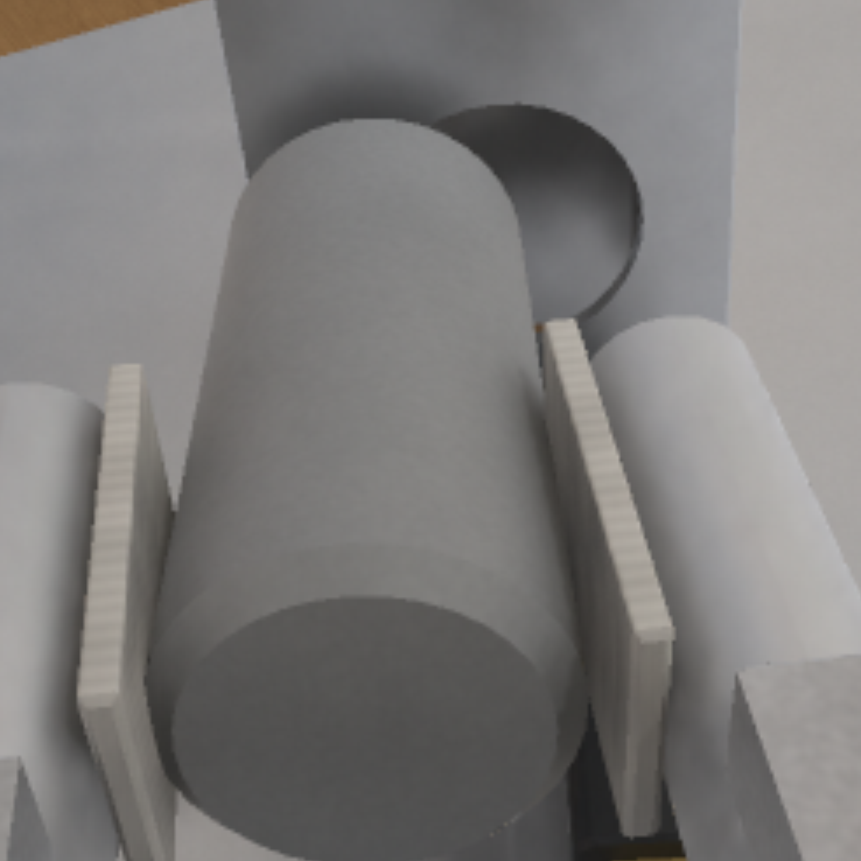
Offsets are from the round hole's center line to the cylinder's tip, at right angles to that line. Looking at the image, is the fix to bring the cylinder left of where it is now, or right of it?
The fix is to bring it right.
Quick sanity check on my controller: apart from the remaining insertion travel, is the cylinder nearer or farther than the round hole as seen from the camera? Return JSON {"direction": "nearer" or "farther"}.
{"direction": "nearer"}
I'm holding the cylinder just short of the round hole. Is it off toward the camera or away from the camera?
It's off toward the camera.
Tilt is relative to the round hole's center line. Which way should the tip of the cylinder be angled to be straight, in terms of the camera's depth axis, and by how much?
Toward the camera, 4°
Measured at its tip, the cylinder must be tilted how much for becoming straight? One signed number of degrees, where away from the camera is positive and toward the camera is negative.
-4°
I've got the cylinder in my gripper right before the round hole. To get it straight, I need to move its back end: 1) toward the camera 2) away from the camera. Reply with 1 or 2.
2
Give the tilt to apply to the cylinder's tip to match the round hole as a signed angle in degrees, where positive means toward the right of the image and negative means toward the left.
-2°
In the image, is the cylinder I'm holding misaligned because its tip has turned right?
Yes
